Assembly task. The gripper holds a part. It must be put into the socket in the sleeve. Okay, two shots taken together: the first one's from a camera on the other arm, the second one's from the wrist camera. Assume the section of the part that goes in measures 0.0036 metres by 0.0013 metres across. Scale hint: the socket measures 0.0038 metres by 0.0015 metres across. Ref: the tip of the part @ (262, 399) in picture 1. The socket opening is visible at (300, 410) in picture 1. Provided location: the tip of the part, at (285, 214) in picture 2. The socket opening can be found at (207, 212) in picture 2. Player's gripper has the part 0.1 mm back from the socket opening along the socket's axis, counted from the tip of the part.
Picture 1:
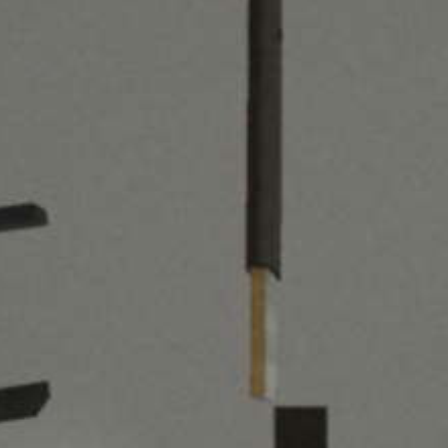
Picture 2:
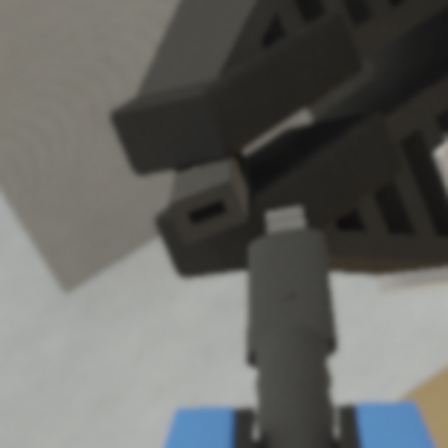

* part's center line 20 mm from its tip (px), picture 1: (264, 166)
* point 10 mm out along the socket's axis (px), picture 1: (300, 299)
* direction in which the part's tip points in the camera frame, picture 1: [0.00, 0.98, -0.20]
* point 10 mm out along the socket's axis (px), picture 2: (204, 238)
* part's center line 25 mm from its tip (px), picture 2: (288, 286)
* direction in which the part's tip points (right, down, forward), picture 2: [0.02, -0.19, 0.98]
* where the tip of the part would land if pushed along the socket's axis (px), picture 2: (285, 214)
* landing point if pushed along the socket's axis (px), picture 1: (262, 400)

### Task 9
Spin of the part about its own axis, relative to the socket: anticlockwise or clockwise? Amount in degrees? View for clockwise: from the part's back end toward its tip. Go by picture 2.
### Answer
12 deg clockwise

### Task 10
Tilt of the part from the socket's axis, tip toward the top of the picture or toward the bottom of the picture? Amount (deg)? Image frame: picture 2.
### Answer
0 deg

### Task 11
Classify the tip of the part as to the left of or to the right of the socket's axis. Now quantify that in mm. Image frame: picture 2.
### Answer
7.9 mm right

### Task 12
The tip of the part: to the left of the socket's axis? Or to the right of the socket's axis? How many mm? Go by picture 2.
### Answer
7.9 mm right

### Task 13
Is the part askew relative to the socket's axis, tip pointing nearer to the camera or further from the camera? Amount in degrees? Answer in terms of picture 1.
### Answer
0 deg
